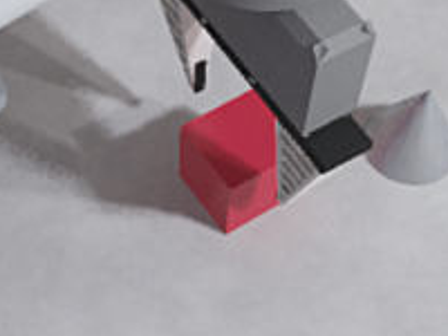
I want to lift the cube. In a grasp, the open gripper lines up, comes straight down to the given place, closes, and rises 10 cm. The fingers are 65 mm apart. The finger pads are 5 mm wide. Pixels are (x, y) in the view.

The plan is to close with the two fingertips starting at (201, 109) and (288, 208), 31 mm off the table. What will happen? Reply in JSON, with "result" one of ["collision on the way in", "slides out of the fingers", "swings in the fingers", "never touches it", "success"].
{"result": "success"}
